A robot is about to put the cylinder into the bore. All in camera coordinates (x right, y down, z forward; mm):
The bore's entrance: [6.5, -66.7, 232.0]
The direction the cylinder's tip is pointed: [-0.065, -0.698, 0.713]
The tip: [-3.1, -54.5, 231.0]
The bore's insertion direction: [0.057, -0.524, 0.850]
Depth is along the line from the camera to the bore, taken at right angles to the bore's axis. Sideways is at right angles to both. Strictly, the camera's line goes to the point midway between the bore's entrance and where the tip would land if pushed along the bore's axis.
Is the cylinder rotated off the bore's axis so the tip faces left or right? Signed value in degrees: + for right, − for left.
-9
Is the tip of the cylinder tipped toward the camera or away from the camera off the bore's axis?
Toward
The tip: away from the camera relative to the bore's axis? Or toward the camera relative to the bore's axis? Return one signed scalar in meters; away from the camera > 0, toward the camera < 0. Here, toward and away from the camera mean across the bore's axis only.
0.0112
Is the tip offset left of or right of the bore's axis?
Left
